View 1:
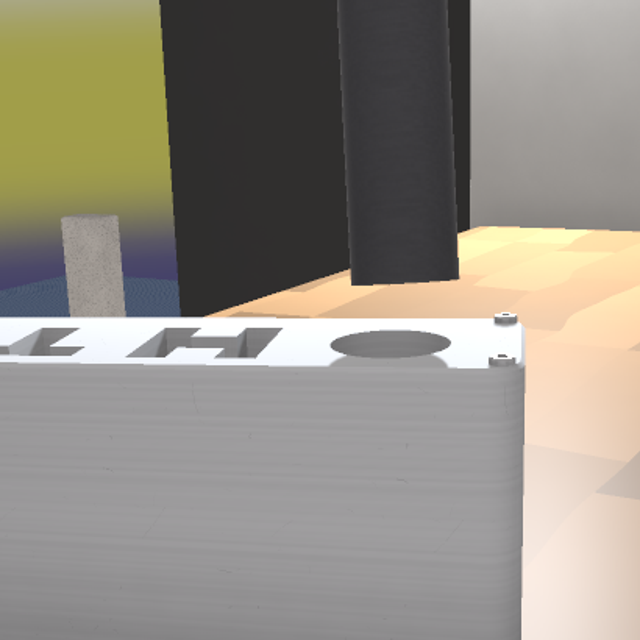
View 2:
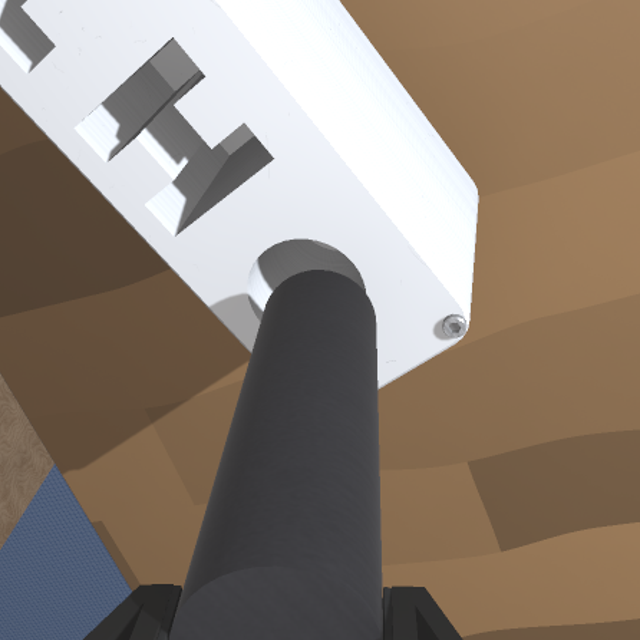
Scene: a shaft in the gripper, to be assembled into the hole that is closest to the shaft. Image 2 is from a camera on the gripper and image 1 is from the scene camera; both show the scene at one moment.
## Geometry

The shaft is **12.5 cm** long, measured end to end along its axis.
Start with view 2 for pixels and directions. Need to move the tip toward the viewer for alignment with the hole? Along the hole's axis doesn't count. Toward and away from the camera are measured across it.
No
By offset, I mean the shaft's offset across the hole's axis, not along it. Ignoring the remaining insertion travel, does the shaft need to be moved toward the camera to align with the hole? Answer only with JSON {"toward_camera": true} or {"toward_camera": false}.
{"toward_camera": false}
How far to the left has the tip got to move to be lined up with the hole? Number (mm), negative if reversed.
5.7
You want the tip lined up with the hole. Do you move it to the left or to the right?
Left
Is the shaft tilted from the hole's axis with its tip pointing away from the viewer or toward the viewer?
Away
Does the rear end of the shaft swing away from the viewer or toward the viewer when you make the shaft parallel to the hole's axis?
Away
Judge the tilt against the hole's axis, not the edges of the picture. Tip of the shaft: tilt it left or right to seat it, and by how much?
Right by 4°
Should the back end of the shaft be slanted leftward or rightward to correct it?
It should be slanted leftward.
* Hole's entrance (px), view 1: [390, 343]
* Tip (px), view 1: [404, 282]
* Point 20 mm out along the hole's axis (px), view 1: [388, 269]
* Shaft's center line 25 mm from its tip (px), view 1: [400, 188]
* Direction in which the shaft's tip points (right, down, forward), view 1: [0.05, 1.00, 0.05]
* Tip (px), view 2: [319, 324]
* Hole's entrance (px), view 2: [306, 294]
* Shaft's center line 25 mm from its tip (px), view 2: [314, 363]
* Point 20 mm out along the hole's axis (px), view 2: [292, 332]
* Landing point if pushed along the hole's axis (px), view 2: [329, 295]
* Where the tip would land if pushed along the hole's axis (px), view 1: [405, 339]
